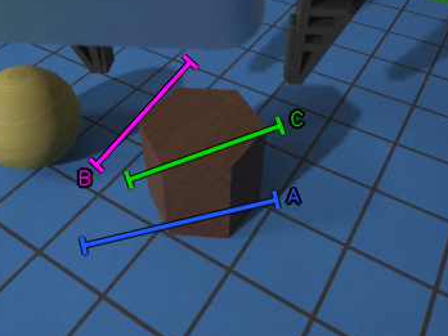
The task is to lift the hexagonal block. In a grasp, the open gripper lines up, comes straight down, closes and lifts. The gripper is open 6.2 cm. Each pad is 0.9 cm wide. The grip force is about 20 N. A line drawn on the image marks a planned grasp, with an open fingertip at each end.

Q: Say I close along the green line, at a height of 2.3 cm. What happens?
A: It's held firmly, and lifts cleanly.
